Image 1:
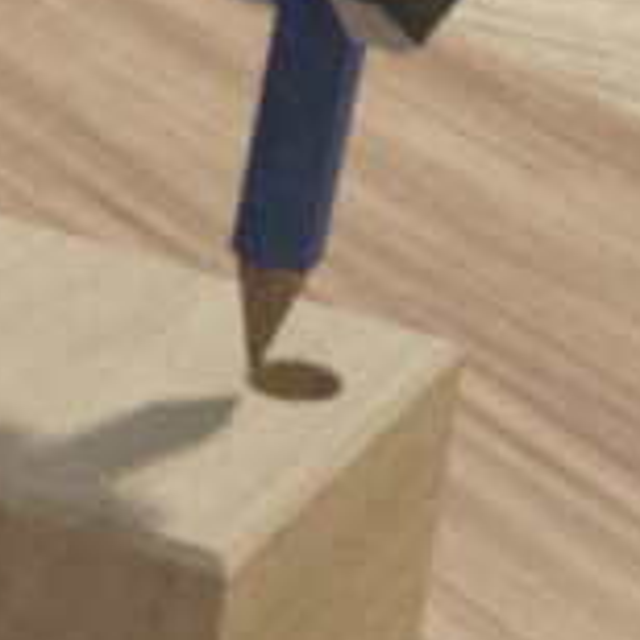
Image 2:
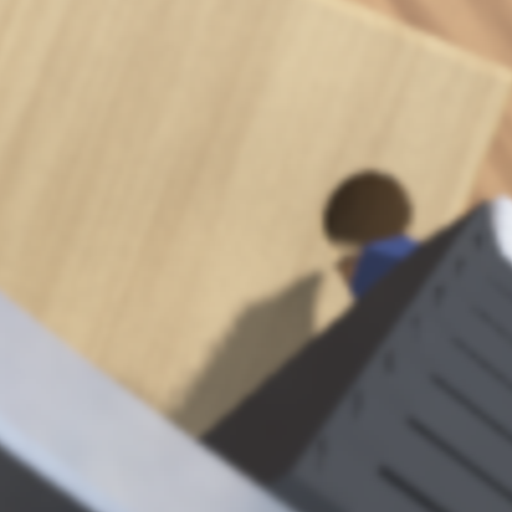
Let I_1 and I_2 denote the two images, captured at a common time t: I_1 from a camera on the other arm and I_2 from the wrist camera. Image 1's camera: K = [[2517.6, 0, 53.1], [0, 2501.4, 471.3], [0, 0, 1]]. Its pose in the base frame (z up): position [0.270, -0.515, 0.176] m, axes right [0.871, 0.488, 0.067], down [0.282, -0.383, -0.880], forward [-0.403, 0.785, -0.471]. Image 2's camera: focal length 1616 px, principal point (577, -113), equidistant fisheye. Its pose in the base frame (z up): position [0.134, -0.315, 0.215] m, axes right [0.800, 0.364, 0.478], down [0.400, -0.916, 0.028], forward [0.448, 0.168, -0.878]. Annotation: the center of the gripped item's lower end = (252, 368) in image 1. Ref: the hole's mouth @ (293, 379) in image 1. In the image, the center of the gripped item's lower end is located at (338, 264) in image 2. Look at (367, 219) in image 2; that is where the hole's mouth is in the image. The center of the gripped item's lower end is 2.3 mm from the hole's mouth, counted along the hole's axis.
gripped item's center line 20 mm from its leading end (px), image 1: (296, 150)
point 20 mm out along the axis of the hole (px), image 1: (319, 170)
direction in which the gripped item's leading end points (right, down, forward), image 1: [-0.15, 0.91, 0.39]
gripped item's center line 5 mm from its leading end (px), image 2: (362, 272)
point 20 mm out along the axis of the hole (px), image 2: (457, 271)
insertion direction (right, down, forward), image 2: [-0.48, -0.03, 0.88]
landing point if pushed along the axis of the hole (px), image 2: (329, 258)
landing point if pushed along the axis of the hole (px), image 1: (250, 391)

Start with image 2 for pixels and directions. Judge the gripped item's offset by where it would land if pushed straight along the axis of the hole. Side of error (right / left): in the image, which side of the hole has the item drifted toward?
Left

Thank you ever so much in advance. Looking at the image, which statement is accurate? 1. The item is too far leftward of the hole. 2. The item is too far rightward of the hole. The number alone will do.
1

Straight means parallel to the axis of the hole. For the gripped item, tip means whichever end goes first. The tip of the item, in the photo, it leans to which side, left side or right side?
left

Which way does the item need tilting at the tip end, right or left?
Right

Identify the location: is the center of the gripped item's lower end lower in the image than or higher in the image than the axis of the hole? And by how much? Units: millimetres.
lower, 3 mm

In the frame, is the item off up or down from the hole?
down
